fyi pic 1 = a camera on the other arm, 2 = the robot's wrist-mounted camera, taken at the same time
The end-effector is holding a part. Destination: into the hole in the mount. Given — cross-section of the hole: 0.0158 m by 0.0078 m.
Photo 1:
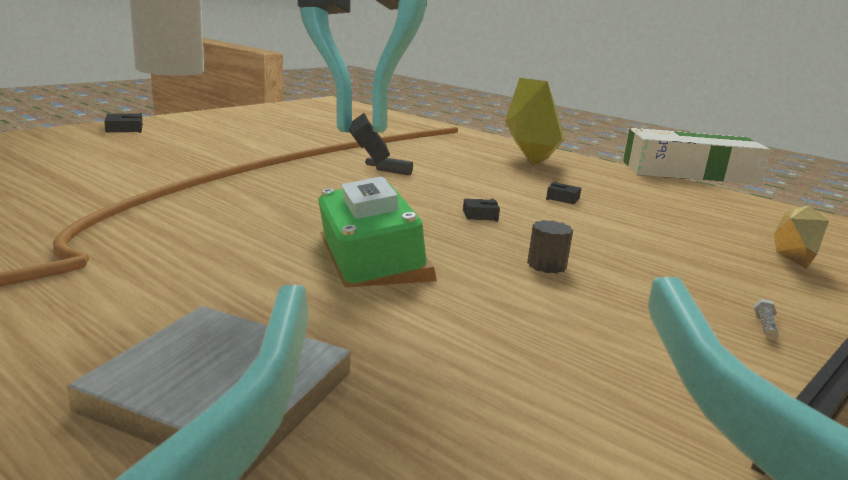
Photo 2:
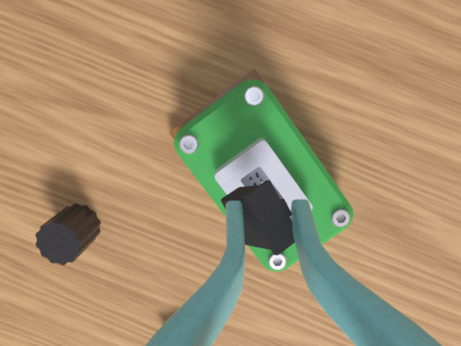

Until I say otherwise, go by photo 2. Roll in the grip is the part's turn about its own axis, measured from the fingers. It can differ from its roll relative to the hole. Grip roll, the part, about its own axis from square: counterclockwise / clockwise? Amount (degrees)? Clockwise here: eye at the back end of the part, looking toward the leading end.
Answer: Counterclockwise, 30.1 degrees

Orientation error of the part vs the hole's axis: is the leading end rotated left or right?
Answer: Left

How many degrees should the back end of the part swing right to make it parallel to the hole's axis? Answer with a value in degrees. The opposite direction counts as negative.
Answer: -23.3

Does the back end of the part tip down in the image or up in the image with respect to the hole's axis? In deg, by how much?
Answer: Up, 14.2 degrees

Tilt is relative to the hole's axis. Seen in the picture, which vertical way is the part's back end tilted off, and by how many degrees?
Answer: Up, 14.2°

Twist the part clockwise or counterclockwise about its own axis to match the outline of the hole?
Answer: Counterclockwise

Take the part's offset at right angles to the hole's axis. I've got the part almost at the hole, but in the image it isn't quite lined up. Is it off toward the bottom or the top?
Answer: bottom

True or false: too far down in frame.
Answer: True
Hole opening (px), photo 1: (368, 189)
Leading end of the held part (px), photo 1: (381, 154)
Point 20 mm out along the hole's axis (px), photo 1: (362, 146)
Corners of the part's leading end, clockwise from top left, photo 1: (372, 154), (386, 144), (390, 155), (376, 165)
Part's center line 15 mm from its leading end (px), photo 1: (362, 128)
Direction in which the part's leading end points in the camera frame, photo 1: [0.54, 0.71, 0.45]
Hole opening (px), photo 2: (264, 192)
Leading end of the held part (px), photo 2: (242, 216)
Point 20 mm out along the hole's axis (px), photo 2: (270, 209)
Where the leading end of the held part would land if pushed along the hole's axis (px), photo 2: (241, 201)
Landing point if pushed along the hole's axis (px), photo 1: (385, 187)
